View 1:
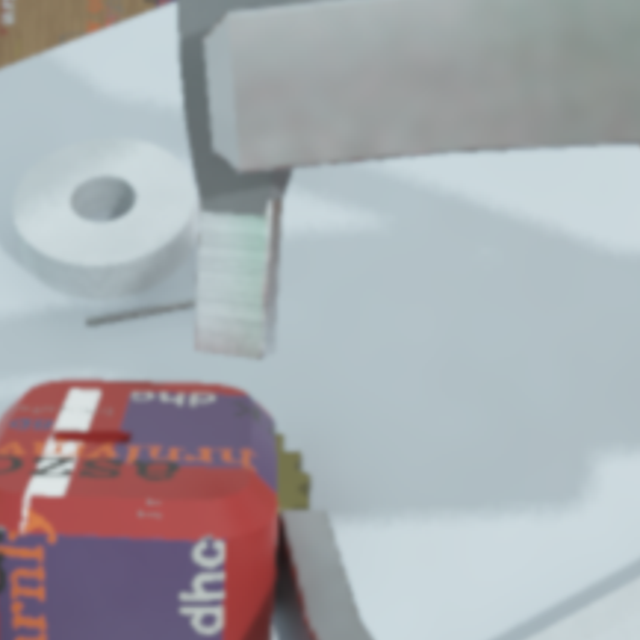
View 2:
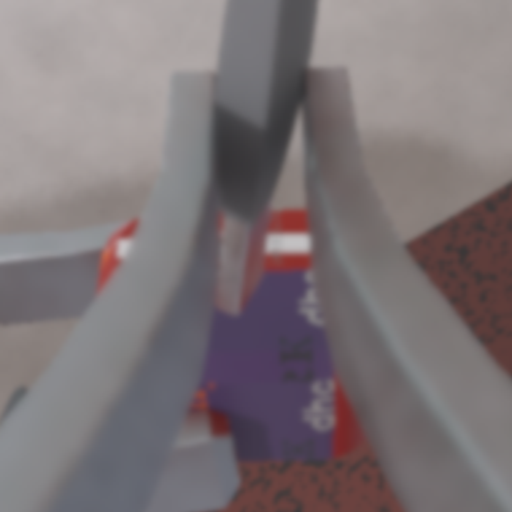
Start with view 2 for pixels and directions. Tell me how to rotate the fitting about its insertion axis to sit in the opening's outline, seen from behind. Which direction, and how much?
Counterclockwise, 25 degrees
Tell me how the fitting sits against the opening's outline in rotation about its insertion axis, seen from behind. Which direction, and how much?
Clockwise, 25 degrees
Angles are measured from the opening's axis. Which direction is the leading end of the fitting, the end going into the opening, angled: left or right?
left
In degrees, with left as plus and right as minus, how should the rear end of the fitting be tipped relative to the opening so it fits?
+7°
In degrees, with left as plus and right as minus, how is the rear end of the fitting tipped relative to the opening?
-7°
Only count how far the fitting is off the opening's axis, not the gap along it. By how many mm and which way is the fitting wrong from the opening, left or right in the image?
1.7 mm right
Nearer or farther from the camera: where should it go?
farther
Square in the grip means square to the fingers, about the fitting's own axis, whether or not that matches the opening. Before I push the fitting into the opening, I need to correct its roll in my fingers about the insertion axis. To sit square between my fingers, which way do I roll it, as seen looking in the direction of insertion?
Counterclockwise
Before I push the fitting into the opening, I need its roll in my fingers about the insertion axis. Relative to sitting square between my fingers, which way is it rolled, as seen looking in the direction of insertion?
Clockwise
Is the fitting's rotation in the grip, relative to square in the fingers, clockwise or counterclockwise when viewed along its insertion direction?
Clockwise
